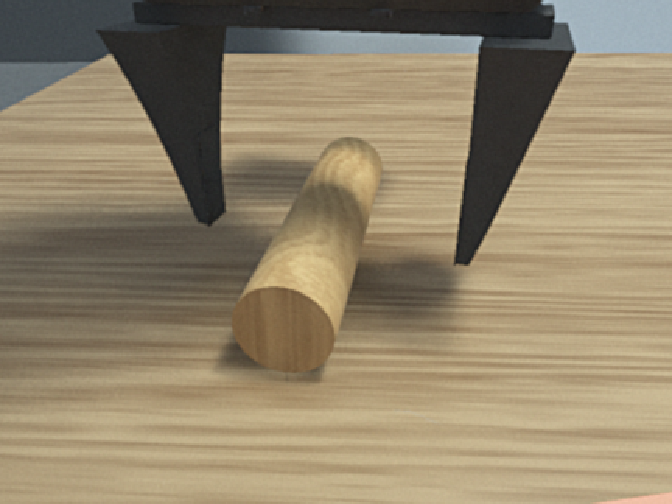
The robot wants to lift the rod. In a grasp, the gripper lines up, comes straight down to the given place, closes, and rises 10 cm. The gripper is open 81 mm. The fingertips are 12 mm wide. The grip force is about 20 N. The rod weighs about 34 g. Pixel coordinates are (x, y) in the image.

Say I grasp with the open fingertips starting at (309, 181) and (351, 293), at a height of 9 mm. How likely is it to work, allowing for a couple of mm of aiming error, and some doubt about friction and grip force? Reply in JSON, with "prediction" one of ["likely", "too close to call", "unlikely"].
{"prediction": "unlikely"}
